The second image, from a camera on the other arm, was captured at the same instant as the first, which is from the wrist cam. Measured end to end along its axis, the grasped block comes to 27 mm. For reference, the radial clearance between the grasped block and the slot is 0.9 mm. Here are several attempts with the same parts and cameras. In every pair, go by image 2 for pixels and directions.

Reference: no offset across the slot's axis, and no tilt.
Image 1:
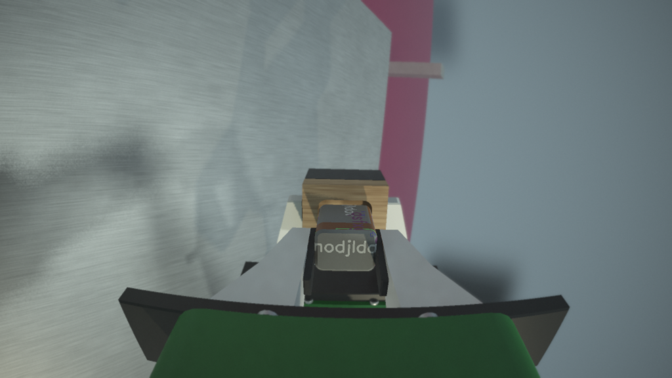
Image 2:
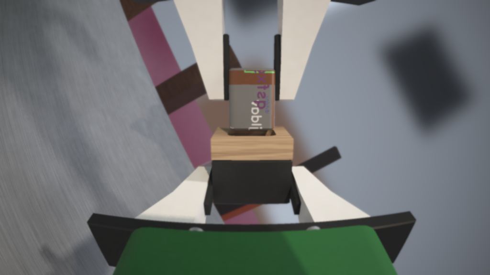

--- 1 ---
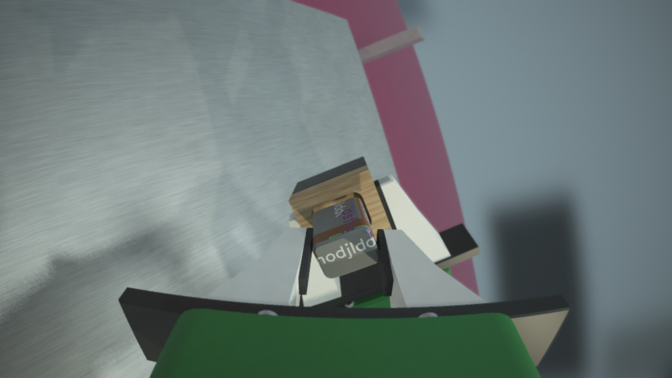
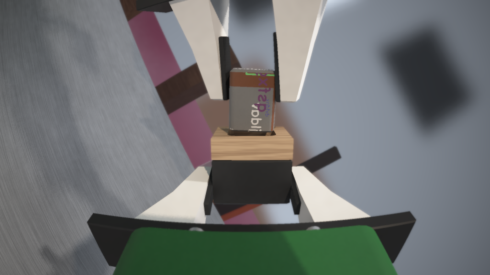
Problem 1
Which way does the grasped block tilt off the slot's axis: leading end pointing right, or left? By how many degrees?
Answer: 2° left

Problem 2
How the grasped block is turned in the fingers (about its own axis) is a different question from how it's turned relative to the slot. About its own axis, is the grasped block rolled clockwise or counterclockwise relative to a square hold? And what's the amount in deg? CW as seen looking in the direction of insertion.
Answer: 22° counterclockwise

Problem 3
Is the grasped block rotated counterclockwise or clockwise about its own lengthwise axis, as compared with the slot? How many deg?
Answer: 1° clockwise

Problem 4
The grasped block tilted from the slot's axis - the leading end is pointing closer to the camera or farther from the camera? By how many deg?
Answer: 6° farther

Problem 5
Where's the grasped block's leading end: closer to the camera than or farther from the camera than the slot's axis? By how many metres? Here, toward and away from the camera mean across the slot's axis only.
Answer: 0.0002 m farther
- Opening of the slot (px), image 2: (251, 132)
